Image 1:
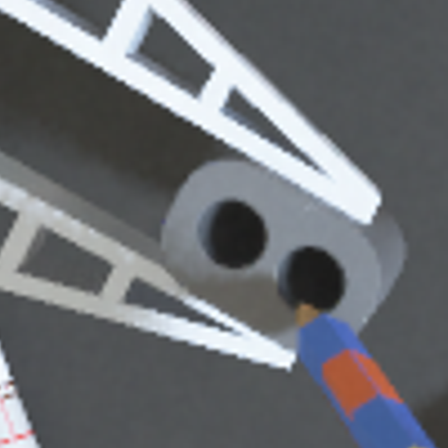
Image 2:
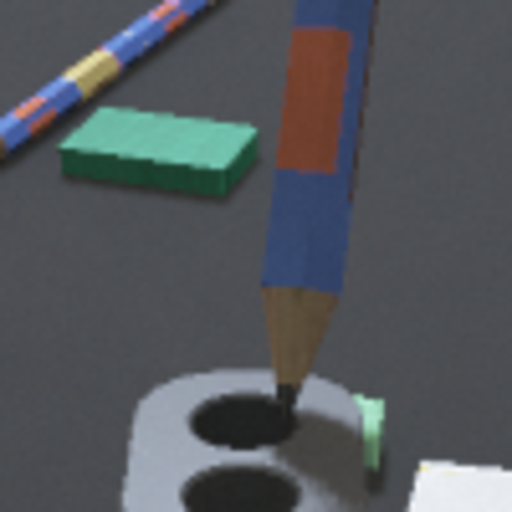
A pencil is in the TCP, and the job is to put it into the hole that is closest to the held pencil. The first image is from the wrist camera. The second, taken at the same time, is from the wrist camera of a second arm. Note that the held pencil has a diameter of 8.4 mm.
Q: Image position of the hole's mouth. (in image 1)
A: (310, 281)
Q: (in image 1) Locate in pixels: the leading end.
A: (298, 303)
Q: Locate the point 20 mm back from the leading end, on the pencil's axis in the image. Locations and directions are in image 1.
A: (343, 369)
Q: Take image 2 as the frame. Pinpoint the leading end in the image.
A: (285, 416)
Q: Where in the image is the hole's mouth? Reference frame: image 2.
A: (245, 420)
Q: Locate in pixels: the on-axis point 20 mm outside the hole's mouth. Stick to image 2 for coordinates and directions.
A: (240, 215)
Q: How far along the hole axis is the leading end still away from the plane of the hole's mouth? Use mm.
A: 0.4 mm
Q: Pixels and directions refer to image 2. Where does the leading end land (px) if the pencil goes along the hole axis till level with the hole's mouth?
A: (285, 420)
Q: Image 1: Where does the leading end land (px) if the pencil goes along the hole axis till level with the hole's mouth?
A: (298, 302)
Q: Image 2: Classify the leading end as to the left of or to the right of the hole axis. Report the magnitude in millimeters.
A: 3.6 mm right
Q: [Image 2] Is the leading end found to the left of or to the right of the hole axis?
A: right
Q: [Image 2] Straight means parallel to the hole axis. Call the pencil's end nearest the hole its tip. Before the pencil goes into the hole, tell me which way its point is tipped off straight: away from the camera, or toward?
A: Toward
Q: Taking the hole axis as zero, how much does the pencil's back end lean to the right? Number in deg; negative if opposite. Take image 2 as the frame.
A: 7.8
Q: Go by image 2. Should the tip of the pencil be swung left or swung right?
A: It should be swung right.
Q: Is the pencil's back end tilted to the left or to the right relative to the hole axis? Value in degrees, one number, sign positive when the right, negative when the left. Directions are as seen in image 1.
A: 22.4
